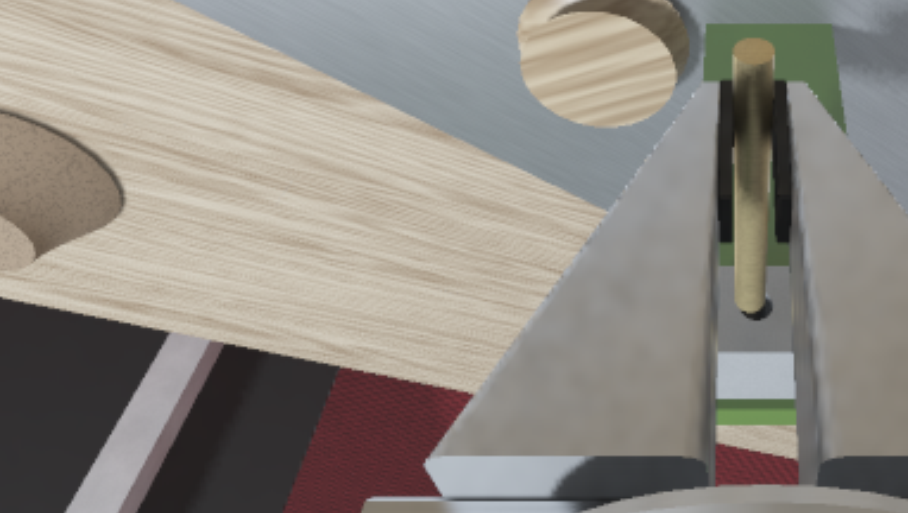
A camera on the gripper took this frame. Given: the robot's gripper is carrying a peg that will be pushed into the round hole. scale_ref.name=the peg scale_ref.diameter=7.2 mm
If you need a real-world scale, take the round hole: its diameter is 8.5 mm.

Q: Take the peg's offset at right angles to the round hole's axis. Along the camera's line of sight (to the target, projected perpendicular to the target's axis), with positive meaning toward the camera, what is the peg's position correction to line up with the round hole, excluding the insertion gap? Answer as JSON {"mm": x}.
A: {"mm": -5.9}

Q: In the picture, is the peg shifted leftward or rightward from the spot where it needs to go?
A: It's shifted leftward.

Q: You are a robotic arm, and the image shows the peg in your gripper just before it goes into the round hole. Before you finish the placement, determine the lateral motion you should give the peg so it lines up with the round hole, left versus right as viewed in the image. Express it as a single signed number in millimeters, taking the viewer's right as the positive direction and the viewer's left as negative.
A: +1.5 mm

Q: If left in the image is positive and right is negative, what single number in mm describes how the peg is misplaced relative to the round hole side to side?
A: +1.5 mm
